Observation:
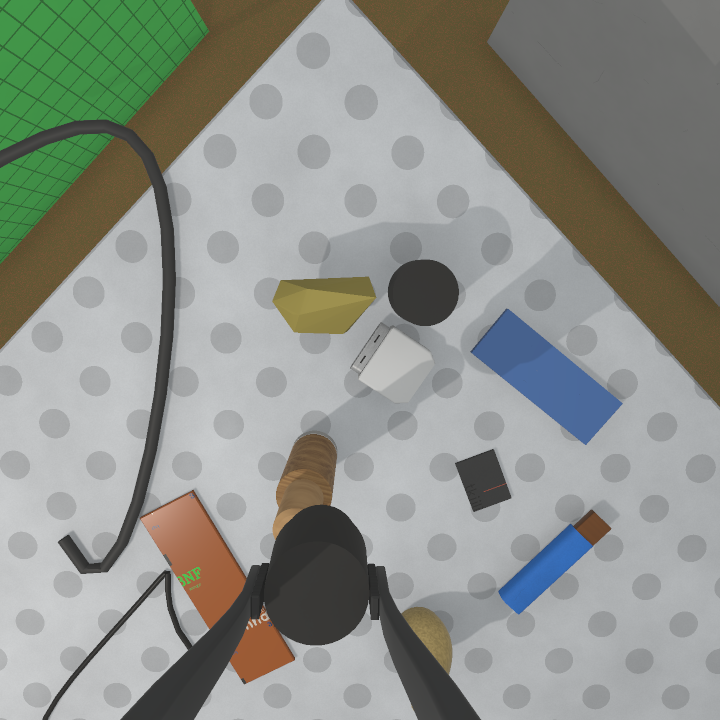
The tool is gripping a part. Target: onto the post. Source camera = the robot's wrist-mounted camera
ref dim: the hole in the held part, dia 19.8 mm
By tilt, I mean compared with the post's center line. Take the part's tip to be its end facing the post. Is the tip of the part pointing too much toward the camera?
No

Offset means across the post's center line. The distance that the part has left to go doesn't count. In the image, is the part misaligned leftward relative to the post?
No

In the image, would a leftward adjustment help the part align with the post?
Yes

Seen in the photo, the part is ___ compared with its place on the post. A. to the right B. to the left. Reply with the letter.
A

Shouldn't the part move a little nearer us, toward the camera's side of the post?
No
